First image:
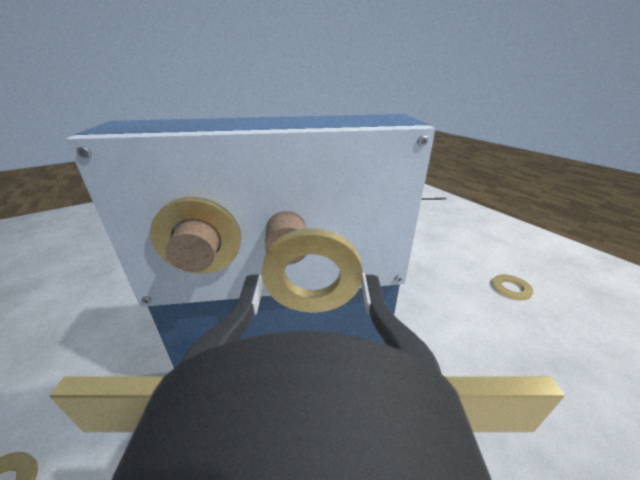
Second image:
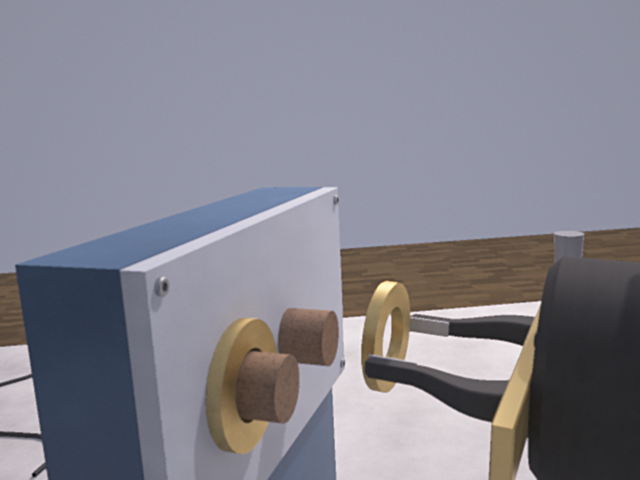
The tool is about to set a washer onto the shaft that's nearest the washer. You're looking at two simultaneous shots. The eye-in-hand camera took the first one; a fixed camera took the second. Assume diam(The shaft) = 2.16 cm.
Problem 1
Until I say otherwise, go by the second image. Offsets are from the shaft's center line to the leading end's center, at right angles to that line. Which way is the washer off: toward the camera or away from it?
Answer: Away from the camera, 10 mm.

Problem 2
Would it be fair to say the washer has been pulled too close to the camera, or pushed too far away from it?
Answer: pushed

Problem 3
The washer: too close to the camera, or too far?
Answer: Too far

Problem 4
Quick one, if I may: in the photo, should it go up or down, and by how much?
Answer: Down, 3 mm

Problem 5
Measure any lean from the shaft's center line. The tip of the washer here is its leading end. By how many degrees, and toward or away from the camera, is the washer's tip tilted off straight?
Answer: 6 degrees, away from the camera.

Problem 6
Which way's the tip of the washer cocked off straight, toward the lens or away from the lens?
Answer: Away

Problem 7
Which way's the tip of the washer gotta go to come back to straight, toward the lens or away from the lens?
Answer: Toward

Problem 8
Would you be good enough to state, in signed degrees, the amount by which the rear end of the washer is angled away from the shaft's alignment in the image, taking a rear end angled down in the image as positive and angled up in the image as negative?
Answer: +4°

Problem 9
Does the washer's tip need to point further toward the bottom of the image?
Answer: Yes

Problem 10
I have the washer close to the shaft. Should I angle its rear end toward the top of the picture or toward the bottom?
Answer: Top
